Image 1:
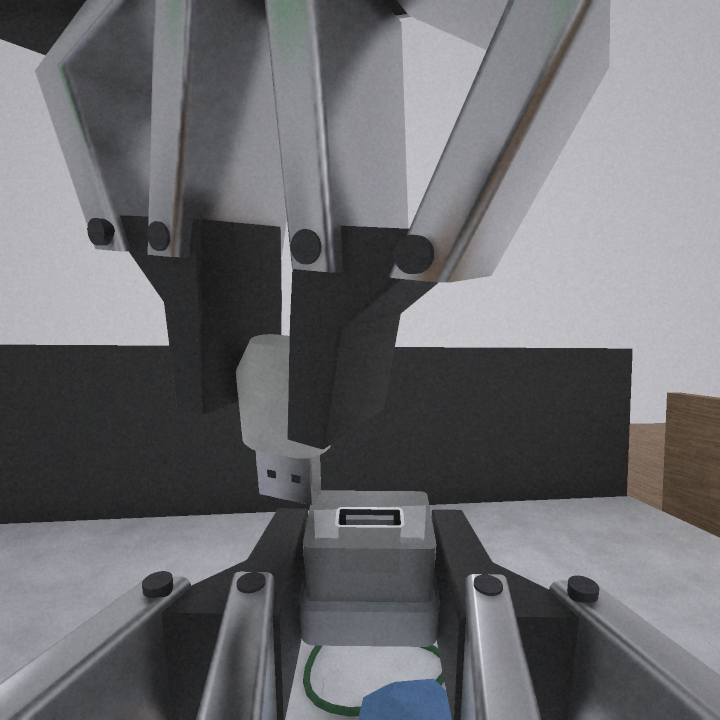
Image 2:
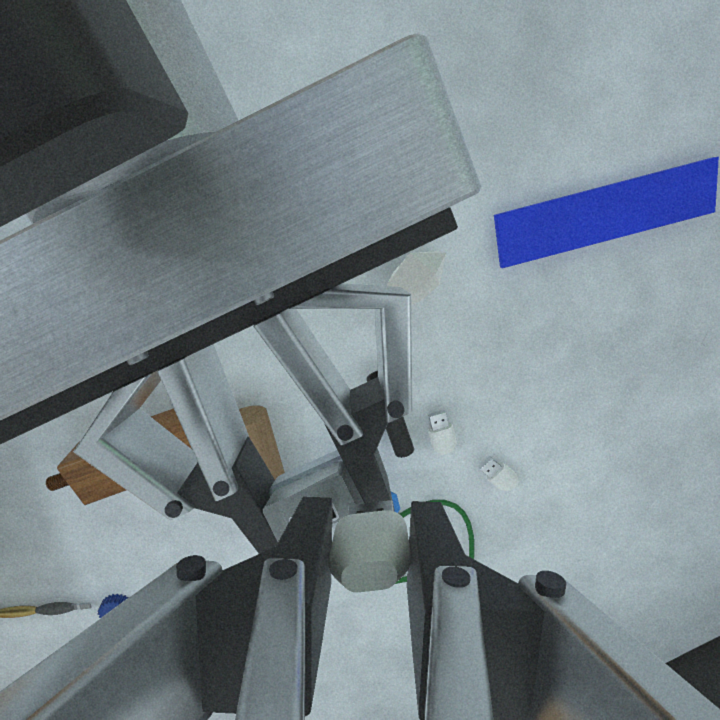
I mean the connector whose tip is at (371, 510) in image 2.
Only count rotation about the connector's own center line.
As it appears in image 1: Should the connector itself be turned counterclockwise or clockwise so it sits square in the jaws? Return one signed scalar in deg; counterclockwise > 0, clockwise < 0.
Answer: -9
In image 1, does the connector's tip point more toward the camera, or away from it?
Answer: Away
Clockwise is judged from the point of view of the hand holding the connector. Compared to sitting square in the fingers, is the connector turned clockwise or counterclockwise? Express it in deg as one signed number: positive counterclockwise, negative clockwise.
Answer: 9
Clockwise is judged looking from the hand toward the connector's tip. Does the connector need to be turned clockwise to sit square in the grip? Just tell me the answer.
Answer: Yes
